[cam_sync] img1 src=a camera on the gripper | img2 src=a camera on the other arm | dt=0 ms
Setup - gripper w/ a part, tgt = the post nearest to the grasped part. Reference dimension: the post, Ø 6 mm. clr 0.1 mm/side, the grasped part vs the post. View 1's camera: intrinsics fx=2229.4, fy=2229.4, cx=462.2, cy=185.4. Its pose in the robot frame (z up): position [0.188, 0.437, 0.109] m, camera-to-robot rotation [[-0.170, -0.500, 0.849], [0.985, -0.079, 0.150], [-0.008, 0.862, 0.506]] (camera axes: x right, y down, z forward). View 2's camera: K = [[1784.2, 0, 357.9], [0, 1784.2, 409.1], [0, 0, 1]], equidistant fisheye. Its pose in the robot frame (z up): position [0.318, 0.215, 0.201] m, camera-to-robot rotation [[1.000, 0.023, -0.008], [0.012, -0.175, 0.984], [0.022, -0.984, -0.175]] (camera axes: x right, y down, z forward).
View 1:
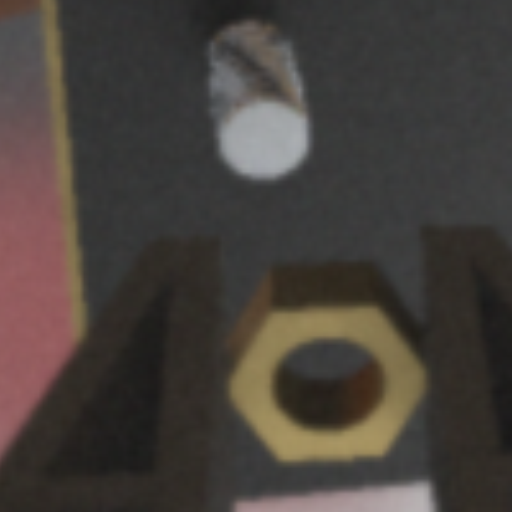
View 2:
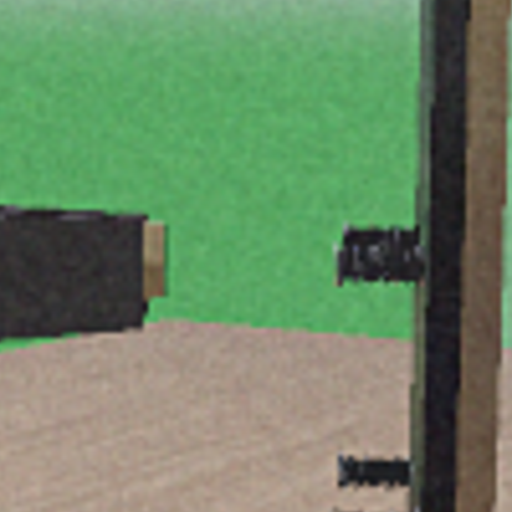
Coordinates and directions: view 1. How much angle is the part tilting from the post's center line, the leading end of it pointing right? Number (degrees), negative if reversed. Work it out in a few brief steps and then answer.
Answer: Leading end at [326, 333]
10 mm back along its center line: [330, 439]
If it were straight, that would be at [348, 440]
The difference has a component of 17.8 px left
At about 19.38 px/mm, that's 17.8 / 19.38 = 0.9 mm
Its rear end leans asin(0.9 / 10) = 5° that way, so its leading end points right
Answer: 5

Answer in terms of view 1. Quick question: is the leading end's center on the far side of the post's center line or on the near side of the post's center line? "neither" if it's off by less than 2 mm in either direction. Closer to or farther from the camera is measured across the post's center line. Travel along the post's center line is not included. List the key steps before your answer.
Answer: View 1: leading end at [326, 333], post at [265, 140]
View 2: leading end at [166, 259], post at [336, 264]
Let g be the gap along the axis, d the offset away from view 1's camera, and s the offset to the right in view 1
s ≈ 1.3 mm
In view 1 it looks 11.2 mm out along the axis: 0.49 g + 0.87 d - 0.01 s = 11.2
In view 2 it looks 22.3 mm out along the axis: 1.0 g - 0.02 s = 22.3
Solving: g = 22.3 mm, d = 0.3 mm
Answer: neither

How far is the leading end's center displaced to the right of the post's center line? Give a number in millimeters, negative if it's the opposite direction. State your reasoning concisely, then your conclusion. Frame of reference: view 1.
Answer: Leading end at [326, 333], post at [265, 140]
Gap along the axis ≈ 22.3 mm
Pushed straight on, it lands at [285, 139]
Its miss has a component of 19.7 px right
Scale that way ≈ 15.66 px/mm
Offset = 19.7 / 15.66 = 1.3 mm
Answer: 1.3

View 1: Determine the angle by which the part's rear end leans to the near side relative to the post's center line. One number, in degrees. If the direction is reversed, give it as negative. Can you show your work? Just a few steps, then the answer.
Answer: Leading end at [326, 333]
10 mm back along its center line: [330, 439]
If it were straight, that would be at [348, 440]
The difference has a component of 4.5 px to the near side
At about 15.45 px/mm, that's 4.5 / 15.45 = 0.3 mm
Its rear end leans asin(0.3 / 10) = 2° that way, so its leading end points to the far side
Answer: 2
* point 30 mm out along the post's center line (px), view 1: [319, 415]
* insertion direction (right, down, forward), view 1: [-0.17, -0.50, 0.85]
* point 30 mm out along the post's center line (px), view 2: [107, 260]
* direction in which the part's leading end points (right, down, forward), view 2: [1.00, -0.01, 0.08]
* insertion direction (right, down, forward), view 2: [1.00, 0.02, -0.01]
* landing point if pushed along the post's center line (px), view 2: [336, 262]

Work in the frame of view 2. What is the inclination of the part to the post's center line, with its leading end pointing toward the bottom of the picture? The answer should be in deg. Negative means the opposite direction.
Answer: -1

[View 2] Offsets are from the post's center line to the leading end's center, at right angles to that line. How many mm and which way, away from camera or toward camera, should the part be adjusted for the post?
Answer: 1.3 mm toward the camera.
